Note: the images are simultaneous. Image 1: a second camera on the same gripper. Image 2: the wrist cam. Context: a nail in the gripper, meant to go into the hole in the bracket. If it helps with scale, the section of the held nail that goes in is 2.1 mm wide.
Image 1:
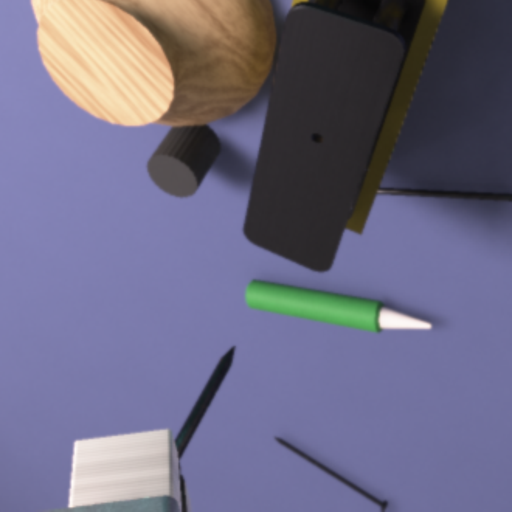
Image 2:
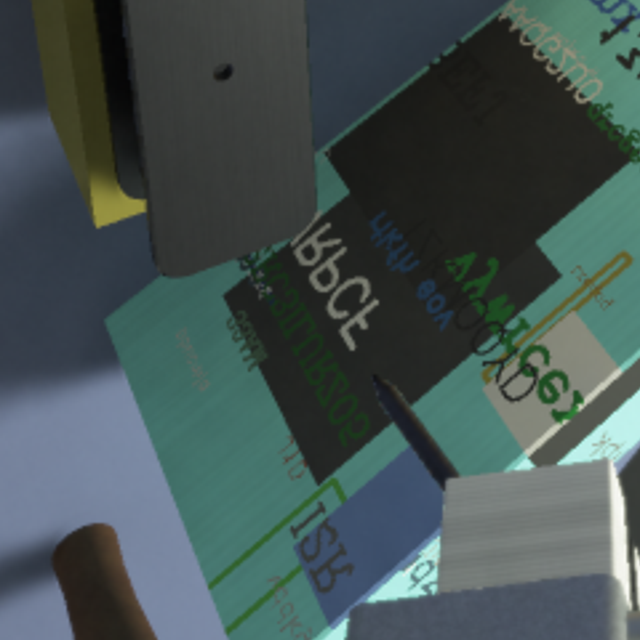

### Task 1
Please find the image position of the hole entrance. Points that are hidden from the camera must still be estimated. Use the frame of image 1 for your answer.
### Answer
(317, 138)
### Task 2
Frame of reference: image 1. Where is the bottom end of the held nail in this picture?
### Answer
(234, 346)
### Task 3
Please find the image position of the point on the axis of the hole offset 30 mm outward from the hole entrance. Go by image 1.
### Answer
(267, 240)
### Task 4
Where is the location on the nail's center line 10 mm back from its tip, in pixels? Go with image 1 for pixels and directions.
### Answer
(206, 397)
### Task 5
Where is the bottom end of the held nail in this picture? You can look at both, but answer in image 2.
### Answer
(372, 374)
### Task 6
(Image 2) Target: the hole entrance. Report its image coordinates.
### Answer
(223, 72)
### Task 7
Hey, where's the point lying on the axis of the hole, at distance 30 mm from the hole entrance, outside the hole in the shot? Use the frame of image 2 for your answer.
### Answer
(311, 215)
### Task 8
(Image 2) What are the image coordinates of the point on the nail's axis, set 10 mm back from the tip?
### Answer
(423, 444)
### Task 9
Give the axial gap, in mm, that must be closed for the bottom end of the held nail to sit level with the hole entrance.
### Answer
53 mm
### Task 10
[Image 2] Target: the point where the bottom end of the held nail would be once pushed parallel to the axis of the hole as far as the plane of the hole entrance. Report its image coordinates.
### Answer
(201, 82)
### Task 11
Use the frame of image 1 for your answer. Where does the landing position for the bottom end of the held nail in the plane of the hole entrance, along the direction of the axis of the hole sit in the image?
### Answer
(330, 141)
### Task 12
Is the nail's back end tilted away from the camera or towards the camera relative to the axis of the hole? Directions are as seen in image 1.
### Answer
Away
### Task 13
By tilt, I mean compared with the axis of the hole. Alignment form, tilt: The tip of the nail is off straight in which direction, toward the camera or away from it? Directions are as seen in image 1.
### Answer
The tip is off straight by 3° toward the camera.
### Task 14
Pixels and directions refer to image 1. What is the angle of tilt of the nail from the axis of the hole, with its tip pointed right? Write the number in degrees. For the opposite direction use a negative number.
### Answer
3
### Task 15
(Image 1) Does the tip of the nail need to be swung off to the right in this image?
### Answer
No.
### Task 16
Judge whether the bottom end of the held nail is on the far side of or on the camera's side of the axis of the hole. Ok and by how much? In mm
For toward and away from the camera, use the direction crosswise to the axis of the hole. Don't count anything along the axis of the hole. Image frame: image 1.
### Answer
Camera's side, 1 mm
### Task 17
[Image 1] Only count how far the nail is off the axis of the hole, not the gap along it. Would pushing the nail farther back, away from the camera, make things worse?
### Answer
No
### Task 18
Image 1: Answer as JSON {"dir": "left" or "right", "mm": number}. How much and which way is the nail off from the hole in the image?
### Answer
{"dir": "right", "mm": 3}
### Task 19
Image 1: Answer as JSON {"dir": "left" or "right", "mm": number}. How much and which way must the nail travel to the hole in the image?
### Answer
{"dir": "left", "mm": 3}
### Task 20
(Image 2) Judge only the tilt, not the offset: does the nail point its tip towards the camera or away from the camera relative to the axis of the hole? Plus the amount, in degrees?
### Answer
Away, 1 degree
